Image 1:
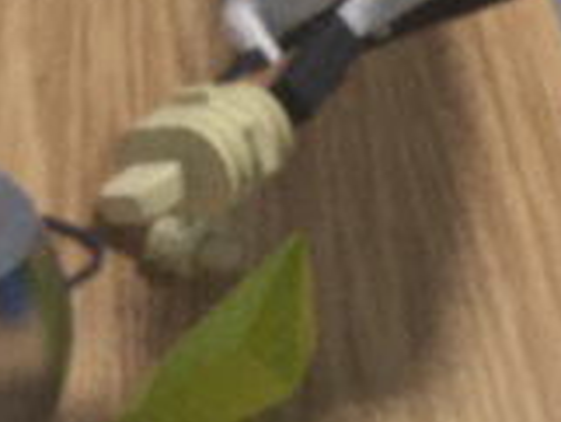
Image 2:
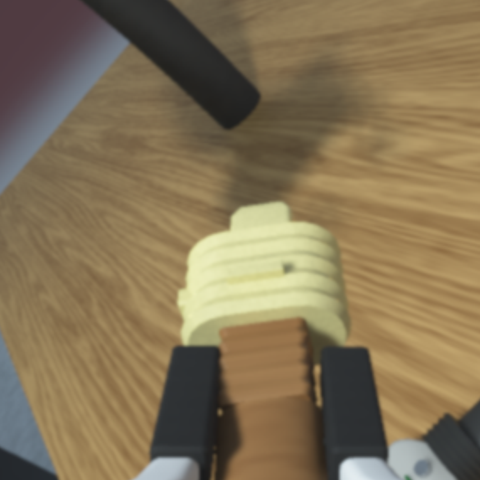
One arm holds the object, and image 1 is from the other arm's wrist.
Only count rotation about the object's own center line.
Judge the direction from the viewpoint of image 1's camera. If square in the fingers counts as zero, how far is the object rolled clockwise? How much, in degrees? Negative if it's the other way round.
10

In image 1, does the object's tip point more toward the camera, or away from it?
Toward

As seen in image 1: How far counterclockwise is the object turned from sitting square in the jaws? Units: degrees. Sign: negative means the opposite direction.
-10

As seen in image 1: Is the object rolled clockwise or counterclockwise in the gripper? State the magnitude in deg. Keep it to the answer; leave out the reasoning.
Clockwise, 10°
